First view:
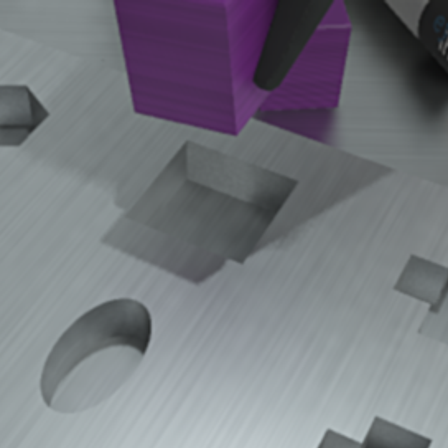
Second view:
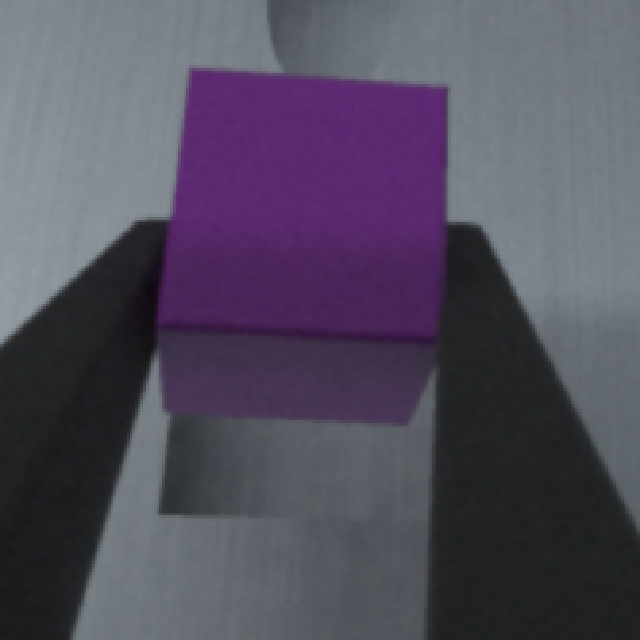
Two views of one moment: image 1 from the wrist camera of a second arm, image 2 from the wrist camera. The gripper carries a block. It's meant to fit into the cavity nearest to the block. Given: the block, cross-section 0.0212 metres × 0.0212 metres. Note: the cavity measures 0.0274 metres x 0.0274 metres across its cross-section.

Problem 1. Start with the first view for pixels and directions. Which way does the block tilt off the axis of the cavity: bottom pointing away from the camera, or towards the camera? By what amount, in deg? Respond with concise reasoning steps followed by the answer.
Bottom at (211, 94)
10 mm back along its center line: (206, 44)
If it were straight, that would be at (213, 46)
The difference has a component of 2.0 px away from the camera
At about 3.4 px/mm, that's 2.0 / 3.4 = 0.6 mm
Its top leans asin(0.6 / 10) = 3° that way, so its bottom points towards the camera
Answer: 3° towards

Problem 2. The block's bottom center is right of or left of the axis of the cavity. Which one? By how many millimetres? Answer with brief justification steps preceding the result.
Bottom at (211, 94), cavity at (213, 198)
Gap along the axis ≈ 25.4 mm
Pushed straight in, it lands at (208, 196)
Its miss has a component of 4.9 px left
Scale that way ≈ 4.75 px/mm
Offset = 4.9 / 4.75 = 1.0 mm
Answer: 1.0 mm left

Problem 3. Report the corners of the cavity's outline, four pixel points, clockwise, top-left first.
(187, 139), (299, 181), (242, 264), (123, 216)

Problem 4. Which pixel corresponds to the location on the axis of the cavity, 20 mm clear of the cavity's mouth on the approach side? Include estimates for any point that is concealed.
(216, 120)

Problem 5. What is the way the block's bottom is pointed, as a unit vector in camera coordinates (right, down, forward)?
[0.10, 0.61, 0.79]

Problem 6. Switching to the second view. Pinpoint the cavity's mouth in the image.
(305, 377)

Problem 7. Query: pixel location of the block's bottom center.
(295, 299)

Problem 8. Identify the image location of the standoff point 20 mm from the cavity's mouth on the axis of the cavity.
(288, 317)

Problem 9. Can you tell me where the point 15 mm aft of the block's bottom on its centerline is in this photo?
(305, 241)

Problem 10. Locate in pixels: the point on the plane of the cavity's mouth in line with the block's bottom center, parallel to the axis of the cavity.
(316, 378)

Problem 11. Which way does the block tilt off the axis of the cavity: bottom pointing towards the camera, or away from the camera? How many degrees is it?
3° away
